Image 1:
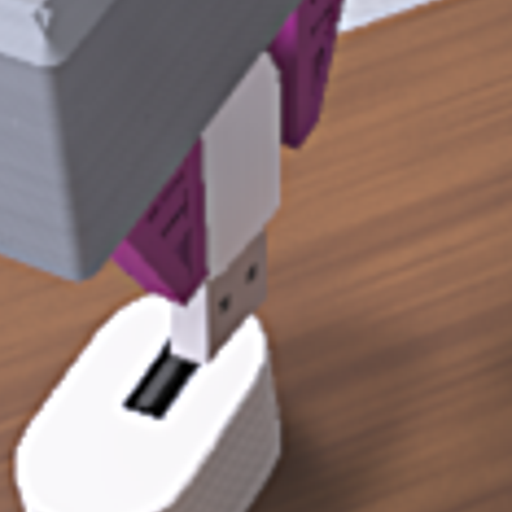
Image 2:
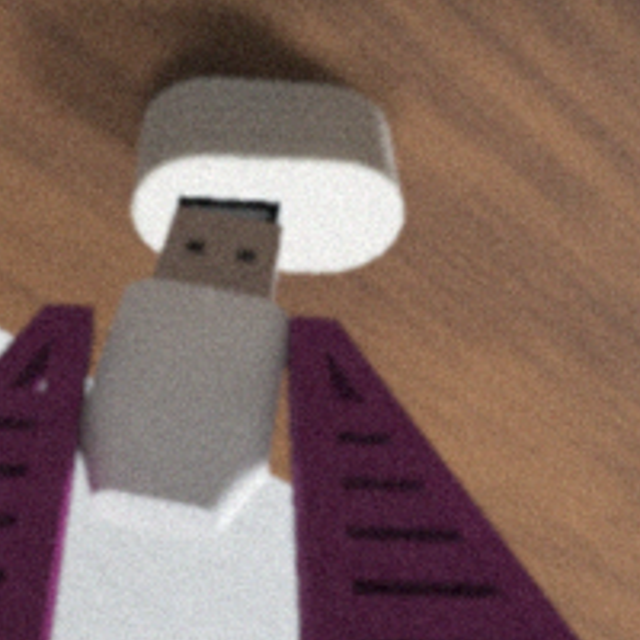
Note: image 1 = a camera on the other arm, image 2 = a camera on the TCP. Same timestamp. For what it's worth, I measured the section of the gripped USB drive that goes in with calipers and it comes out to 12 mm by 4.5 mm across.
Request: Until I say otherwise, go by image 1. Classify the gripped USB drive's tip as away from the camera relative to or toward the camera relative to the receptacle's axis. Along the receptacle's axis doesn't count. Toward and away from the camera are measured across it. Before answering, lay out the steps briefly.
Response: Image 1: leading end at [219, 326], receptacle at [171, 371]
Image 2: leading end at [228, 228], receptacle at [228, 212]
Let g be the gap along the axis, d the offset away from image 1's camera, and s the offset to the right in image 1
s ≈ 5.6 mm
In image 1 it looks 3.5 mm out along the axis: 0.66 g + 0.75 d - 0.01 s = 3.5
In image 2 it looks 0.0 mm across the axis (right is positive): -0.84 d - 0.55 s = 0.0
Solving: g = 9.6 mm, d = -3.7 mm
Final answer: Toward

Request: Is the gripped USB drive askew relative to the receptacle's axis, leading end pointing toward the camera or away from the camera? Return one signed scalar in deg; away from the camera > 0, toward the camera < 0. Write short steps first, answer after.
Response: If it were straight, the gripped USB drive would be seen about 42° from end-on
It's seen about 50° from end-on
Its tail end leans 50 - 42 = 8° away from the camera, so its leading end points toward the camera
Final answer: -8

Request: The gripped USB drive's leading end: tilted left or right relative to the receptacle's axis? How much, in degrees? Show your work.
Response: Leading end at [219, 326]
20 mm back along its center line: [215, 169]
If it were straight, that would be at [196, 189]
The difference has a component of 22.9 px right
At about 10.32 px/mm, that's 22.9 / 10.32 = 2.2 mm
Its tail end leans asin(2.2 / 20) = 6° that way, so its leading end points left
Final answer: Left, 6°
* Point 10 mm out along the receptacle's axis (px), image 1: [159, 307]
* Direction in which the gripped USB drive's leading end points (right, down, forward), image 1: [-0.03, 0.84, 0.55]
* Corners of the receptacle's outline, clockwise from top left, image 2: [176, 193], [283, 199], [278, 230], [175, 224]
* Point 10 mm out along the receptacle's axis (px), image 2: [228, 274]
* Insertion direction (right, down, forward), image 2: [-0.01, -0.65, 0.76]
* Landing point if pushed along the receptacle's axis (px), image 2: [229, 169]
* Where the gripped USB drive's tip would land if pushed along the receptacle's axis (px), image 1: [229, 388]
